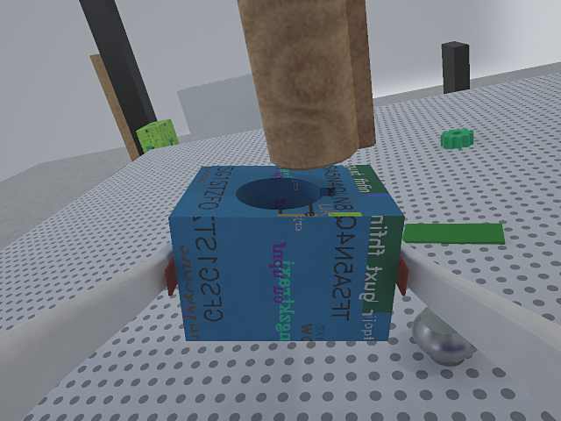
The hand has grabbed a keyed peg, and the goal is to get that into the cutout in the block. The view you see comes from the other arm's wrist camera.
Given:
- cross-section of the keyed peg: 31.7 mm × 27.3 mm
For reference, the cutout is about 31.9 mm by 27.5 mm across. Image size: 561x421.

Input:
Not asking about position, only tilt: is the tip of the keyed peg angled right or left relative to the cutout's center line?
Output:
Right

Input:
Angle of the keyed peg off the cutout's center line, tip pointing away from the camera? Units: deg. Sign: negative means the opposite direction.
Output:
3

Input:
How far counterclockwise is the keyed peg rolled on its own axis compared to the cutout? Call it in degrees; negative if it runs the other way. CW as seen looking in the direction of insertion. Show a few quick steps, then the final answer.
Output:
Across its tip, its midline runs from [267, 162] to [362, 145]
Matched to the cutout, that would run from [267, 162] to [362, 145]
So it's rolled about 0°
So: 0

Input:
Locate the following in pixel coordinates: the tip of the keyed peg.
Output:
[314, 154]

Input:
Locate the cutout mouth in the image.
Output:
[279, 192]

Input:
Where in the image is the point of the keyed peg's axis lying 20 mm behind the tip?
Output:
[304, 87]

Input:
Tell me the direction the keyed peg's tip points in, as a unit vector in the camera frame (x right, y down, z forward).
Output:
[0.18, 0.88, 0.44]

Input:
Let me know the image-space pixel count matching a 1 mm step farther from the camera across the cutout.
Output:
1.2

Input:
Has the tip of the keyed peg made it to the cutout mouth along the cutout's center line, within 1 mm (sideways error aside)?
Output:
No

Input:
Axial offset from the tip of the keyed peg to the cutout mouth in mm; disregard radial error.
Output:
12.0 mm

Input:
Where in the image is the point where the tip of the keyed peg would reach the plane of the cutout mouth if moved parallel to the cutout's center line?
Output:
[313, 191]
